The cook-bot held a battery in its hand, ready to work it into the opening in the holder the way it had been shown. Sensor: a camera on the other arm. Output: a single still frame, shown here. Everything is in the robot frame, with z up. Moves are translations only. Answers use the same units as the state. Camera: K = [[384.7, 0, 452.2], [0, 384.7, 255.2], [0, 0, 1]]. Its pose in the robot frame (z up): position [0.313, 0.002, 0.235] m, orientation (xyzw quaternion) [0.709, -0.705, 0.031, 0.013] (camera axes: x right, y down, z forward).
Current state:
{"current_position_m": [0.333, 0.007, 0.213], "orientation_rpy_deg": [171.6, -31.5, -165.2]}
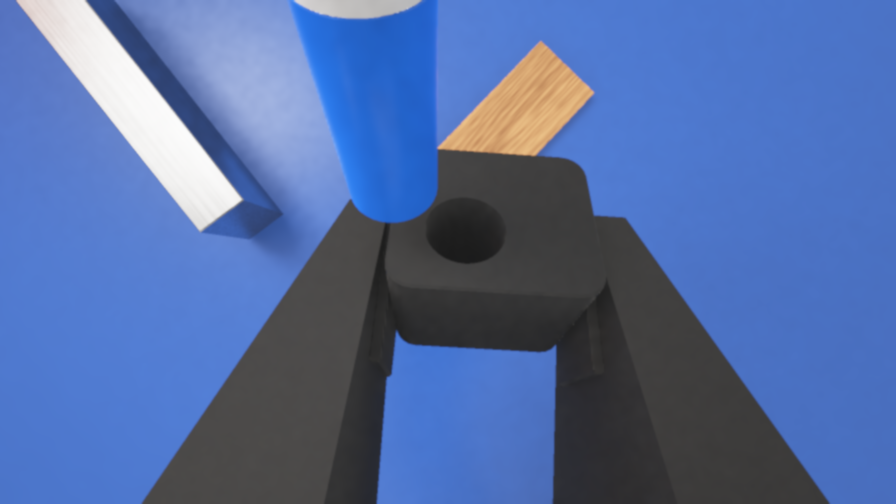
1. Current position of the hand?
[0.333, 0.007, 0.213]
